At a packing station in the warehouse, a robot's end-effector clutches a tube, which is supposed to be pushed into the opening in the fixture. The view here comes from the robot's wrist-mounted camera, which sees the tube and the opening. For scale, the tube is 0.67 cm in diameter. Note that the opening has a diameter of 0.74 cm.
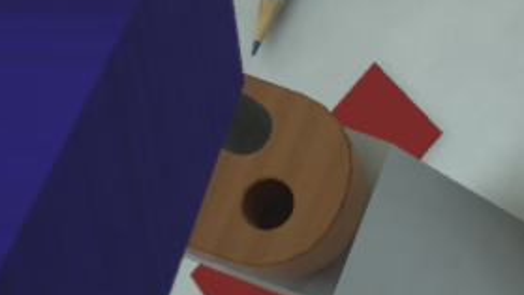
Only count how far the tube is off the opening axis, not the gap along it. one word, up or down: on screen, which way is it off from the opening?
up
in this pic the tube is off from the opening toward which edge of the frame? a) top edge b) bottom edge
a
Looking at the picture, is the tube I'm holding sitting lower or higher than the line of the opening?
higher
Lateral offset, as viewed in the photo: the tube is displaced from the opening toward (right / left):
Right
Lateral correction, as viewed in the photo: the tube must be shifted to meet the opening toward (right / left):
Left
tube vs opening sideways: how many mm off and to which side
2.9 mm, right
